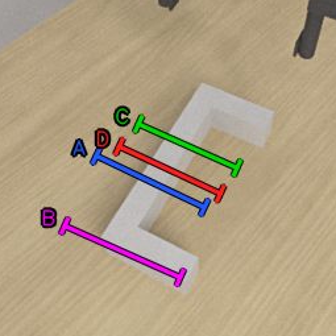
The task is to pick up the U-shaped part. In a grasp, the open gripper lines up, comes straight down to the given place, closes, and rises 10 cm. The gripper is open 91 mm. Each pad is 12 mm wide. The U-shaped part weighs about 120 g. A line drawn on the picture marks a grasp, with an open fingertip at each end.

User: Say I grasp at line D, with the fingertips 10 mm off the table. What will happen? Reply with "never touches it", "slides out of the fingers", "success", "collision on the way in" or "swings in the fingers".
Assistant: success
